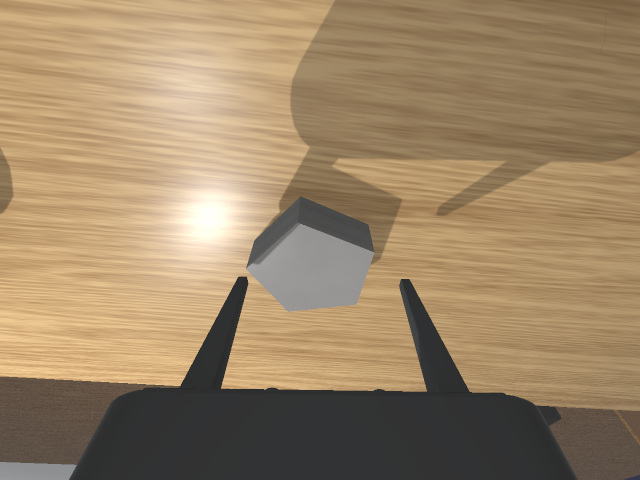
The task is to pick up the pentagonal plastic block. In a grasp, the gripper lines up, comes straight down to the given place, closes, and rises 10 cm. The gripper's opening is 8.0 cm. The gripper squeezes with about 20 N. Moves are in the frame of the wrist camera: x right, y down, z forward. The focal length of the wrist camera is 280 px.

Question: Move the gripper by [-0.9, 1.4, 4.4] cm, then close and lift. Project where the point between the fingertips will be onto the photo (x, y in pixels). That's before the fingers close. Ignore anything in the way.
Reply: [309, 292]

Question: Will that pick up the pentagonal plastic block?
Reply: No
